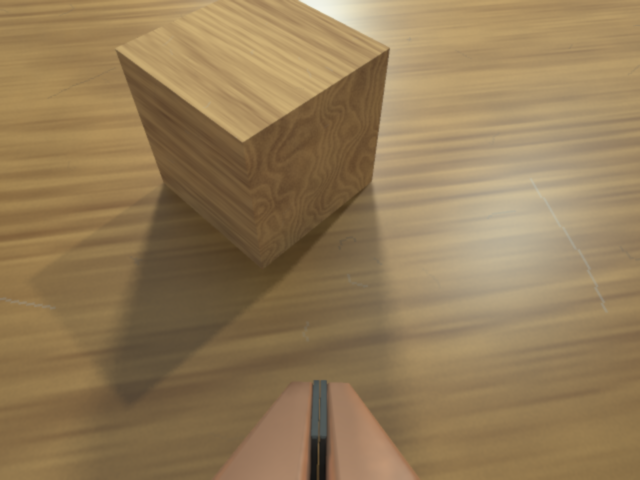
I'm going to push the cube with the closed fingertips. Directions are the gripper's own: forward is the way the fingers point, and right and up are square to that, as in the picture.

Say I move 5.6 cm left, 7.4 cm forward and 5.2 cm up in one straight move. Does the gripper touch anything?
Yes
